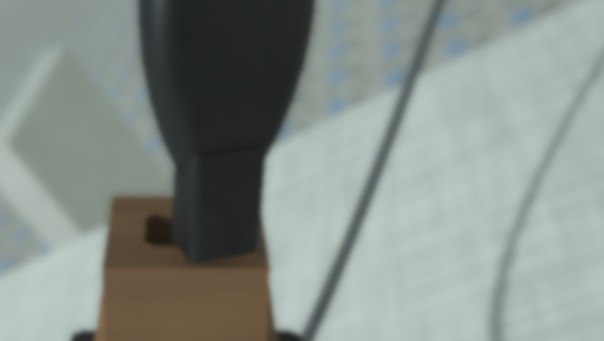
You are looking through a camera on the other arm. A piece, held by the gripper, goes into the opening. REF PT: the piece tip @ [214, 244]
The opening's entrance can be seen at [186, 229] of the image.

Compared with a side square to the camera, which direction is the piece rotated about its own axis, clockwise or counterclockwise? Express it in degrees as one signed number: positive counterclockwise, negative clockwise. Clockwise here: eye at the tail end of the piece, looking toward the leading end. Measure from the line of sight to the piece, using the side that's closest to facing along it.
25
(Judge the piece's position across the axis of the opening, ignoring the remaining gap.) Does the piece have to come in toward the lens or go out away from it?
out
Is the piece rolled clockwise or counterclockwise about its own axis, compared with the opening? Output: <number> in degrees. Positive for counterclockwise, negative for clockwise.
22
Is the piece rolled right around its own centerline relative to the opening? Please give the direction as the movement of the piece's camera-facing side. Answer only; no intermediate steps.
Yes
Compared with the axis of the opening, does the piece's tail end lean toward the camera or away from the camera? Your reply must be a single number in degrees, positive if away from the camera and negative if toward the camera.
2
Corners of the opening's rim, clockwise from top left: [145, 213], [226, 213], [228, 246], [143, 246]
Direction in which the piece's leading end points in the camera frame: [-0.03, 0.90, 0.44]
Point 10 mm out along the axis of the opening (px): [186, 147]
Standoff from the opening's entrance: 0.2 cm
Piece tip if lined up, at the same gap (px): [186, 215]
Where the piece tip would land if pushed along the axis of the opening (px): [214, 258]
